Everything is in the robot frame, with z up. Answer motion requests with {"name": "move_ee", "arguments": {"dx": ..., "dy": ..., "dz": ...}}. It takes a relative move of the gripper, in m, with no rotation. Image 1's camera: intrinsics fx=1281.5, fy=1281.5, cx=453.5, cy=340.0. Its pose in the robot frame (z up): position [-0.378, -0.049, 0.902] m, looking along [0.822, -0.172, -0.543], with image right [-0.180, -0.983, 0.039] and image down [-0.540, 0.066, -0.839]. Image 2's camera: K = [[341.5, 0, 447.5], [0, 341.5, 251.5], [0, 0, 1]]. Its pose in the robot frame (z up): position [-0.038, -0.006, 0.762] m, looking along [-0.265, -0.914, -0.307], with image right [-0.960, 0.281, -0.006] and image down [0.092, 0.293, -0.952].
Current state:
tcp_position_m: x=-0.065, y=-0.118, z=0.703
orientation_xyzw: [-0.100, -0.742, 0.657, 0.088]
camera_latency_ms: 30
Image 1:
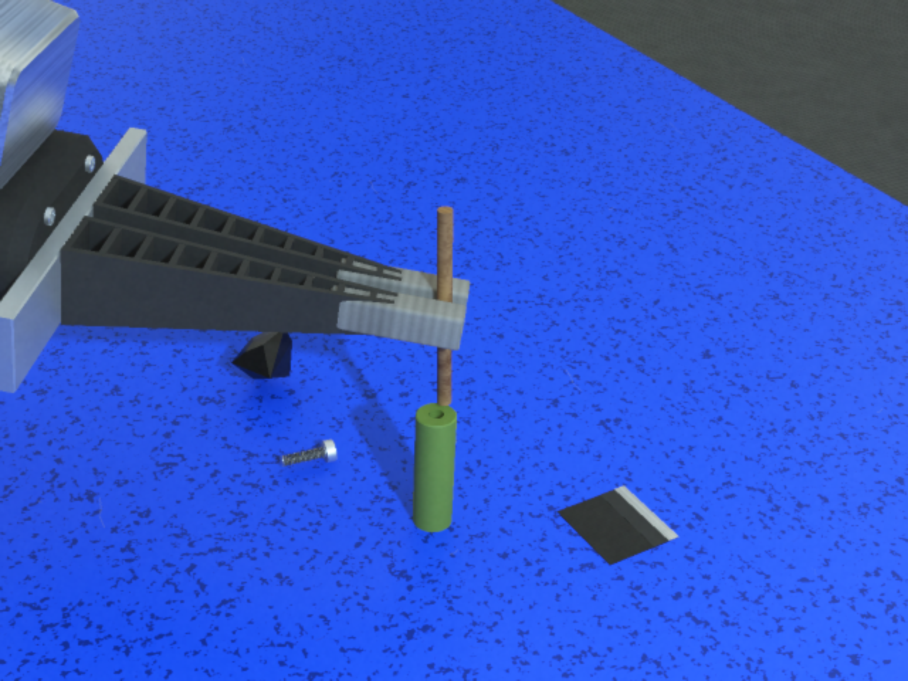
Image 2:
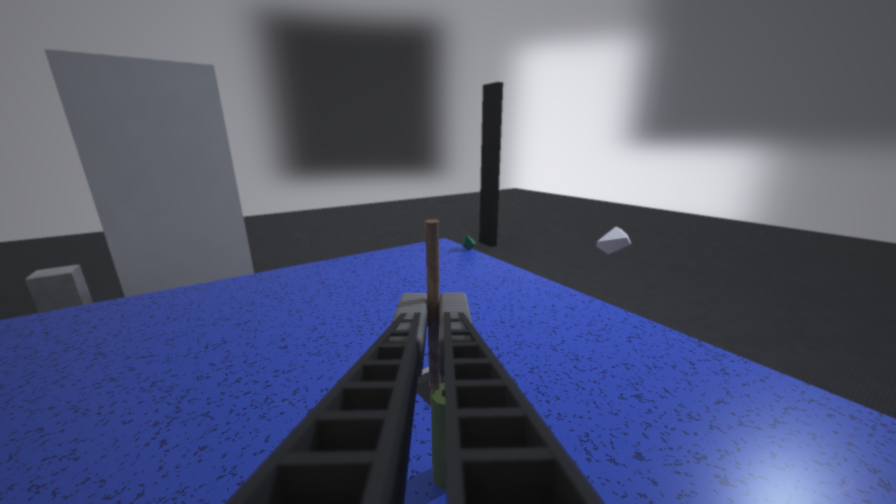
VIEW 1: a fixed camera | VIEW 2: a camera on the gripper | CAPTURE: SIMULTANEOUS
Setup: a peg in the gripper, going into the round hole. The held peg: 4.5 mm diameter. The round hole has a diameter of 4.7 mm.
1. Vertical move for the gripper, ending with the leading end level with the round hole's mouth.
{"name": "move_ee", "arguments": {"dx": 0.000, "dy": 0.000, "dz": -0.002}}

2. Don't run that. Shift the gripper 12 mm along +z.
{"name": "move_ee", "arguments": {"dx": 0.000, "dy": 0.000, "dz": 0.012}}

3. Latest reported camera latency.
30 ms
